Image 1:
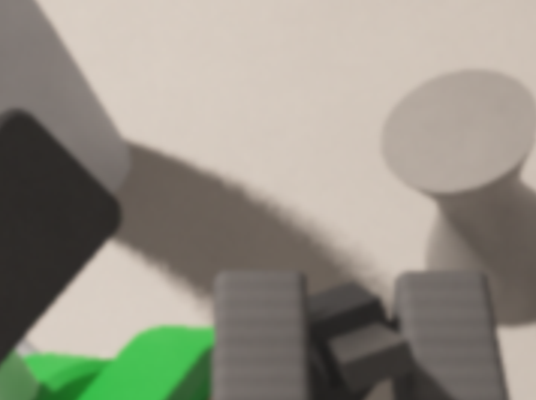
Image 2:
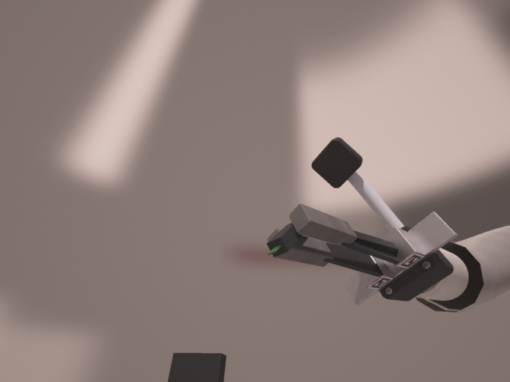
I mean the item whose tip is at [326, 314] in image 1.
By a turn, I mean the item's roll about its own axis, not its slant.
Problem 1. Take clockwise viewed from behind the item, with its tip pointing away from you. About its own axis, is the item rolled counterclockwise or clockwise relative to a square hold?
counterclockwise
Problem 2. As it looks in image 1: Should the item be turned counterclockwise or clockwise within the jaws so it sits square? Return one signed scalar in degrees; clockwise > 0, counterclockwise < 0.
20
